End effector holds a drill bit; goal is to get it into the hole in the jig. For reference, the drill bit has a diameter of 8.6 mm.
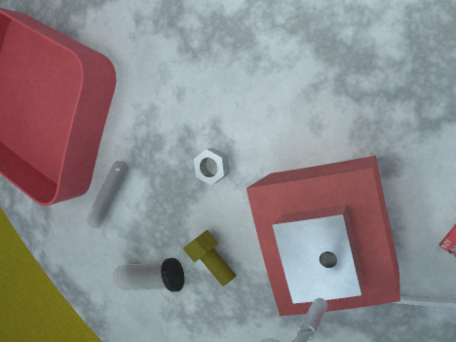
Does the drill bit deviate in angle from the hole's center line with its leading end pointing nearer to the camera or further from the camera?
further
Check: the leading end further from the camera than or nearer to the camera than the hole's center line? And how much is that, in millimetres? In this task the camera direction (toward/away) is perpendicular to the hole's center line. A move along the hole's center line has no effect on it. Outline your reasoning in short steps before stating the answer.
Leading end at (320, 304), hole at (328, 259)
Gap along the axis ≈ 29.5 mm
Pushed straight in, it lands at (327, 283)
Its miss has a component of 22.6 px further from the camera
Scale that way ≈ 1.42 px/mm
Offset = 22.6 / 1.42 = 15.9 mm
Final answer: further, 15.9 mm
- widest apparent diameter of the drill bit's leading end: 12 px
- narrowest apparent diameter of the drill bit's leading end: 11 px
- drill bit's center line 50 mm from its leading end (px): (303, 339)
